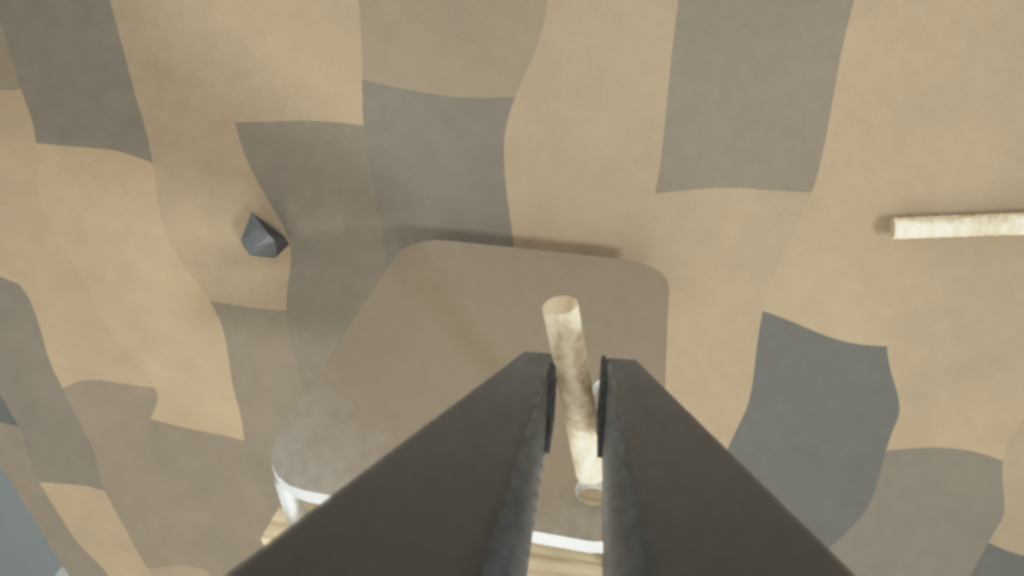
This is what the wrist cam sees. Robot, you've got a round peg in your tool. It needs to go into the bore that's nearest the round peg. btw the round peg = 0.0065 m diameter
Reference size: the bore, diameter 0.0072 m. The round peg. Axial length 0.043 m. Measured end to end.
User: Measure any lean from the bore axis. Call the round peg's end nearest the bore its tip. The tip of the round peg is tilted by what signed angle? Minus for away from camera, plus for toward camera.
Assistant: +2.4°
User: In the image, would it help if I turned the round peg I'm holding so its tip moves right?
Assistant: No
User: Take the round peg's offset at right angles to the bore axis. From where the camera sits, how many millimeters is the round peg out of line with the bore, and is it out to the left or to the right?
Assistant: 0.9 mm, to the left
